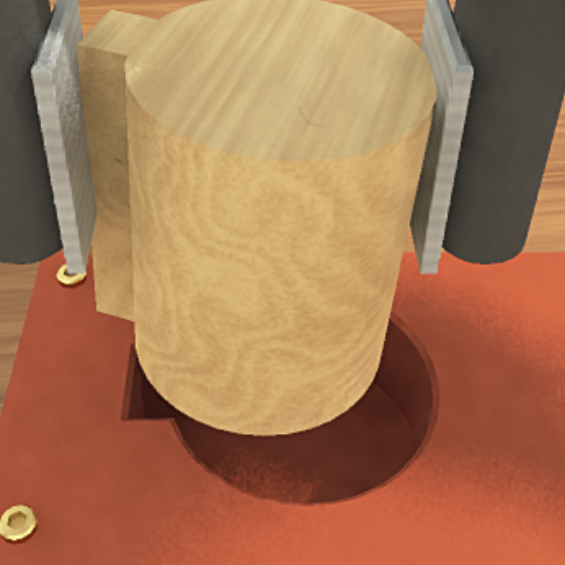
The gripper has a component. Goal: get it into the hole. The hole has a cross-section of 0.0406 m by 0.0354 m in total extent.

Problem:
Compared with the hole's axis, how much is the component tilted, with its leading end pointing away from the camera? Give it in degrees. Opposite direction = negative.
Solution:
-1

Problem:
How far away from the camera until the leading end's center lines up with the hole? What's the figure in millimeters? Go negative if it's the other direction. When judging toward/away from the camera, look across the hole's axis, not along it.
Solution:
-2.5

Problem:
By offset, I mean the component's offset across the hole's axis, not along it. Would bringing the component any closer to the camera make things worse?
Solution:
No

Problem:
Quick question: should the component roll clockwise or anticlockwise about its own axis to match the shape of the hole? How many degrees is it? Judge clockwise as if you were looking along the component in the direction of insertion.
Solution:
Anticlockwise, 18°

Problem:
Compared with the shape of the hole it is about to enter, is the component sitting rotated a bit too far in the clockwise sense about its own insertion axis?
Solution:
Yes

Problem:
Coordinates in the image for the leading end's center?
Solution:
(258, 331)

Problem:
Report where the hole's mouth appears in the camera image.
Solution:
(301, 380)

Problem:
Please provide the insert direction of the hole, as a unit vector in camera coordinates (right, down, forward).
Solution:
[0.00, 0.78, 0.63]

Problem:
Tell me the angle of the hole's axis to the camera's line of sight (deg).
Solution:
38°

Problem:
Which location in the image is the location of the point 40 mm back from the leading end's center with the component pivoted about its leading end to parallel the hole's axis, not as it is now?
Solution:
(260, 78)

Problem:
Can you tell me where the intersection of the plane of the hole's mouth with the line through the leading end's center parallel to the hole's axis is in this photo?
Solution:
(258, 363)
